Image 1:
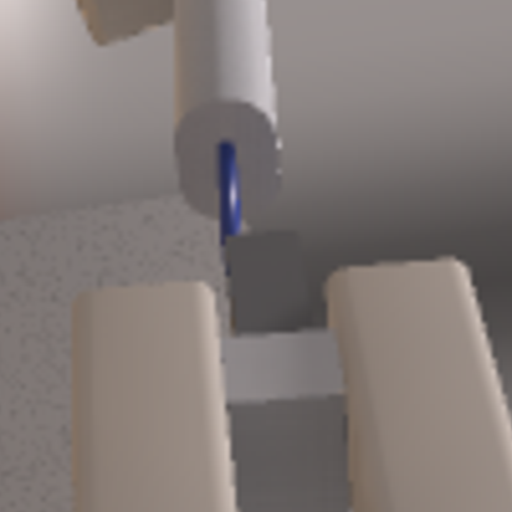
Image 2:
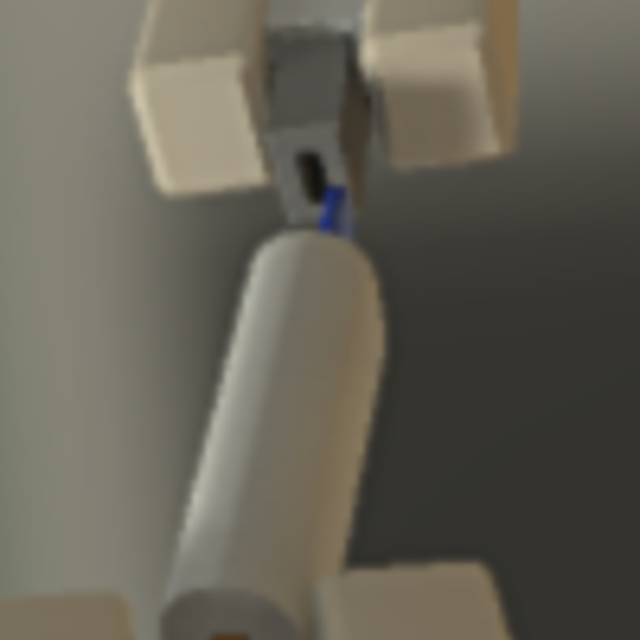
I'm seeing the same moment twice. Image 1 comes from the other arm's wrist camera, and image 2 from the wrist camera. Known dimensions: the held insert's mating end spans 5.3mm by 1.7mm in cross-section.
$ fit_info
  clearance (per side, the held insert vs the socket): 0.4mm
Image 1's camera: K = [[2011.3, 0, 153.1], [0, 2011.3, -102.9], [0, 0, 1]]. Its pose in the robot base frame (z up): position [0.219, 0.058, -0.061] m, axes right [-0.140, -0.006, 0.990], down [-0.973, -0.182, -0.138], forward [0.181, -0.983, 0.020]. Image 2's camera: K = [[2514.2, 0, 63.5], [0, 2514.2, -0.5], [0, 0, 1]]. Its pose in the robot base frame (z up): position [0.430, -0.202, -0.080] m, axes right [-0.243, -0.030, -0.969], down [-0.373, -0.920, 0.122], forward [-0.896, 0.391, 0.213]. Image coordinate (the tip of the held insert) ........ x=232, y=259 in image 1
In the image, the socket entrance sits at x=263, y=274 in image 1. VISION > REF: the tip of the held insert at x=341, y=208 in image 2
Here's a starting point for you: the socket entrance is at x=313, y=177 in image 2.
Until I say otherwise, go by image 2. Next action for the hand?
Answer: Tilt the held insert's tail end 3.1° to the right, pivoting on its tip. Twist it 2.8° anticlockwise, as seen from its tail end. Shift the held insert 2.8 mm to the left. Then guide it straight in.
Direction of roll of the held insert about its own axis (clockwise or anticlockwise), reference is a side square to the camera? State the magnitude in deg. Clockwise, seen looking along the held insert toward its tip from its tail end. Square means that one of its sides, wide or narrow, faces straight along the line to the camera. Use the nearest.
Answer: Can't tell exactly from this view: somewhere between 6.0° clockwise and 25.0° anticlockwise. A closer look or another angle would help.
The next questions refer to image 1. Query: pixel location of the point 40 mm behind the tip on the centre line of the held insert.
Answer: x=221, y=24
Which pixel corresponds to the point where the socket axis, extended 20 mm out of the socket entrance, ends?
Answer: x=245, y=149
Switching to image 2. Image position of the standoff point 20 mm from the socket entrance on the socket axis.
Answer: x=293, y=312
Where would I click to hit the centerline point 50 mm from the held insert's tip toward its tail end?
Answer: x=253, y=594
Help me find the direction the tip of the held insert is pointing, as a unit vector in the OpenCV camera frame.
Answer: [0.22, -0.48, 0.85]
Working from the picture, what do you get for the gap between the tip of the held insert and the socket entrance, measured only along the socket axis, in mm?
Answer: 3.9 mm
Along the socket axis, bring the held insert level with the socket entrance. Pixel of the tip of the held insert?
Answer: x=344, y=183
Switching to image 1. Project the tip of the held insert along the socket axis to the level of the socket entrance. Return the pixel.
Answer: x=235, y=285
